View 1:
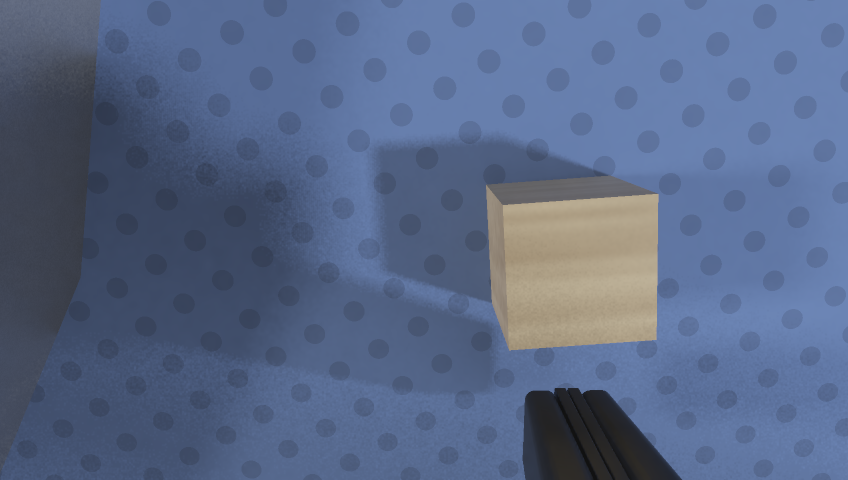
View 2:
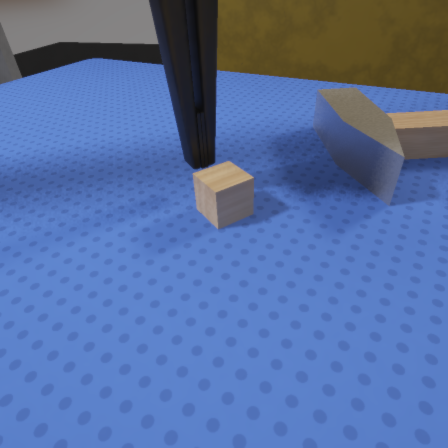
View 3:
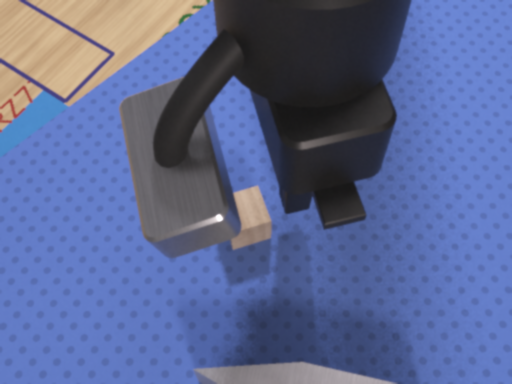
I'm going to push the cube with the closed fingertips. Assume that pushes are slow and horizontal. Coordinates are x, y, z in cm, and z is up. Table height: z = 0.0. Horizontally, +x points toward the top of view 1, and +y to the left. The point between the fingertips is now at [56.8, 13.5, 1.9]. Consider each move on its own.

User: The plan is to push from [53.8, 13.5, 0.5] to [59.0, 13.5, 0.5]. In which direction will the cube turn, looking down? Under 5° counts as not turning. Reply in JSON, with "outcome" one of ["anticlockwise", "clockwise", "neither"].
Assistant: {"outcome": "neither"}

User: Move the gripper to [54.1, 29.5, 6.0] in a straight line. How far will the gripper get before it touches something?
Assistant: All the way

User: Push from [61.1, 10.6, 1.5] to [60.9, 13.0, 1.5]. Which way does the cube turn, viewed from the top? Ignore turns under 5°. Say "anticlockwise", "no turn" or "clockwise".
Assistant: anticlockwise
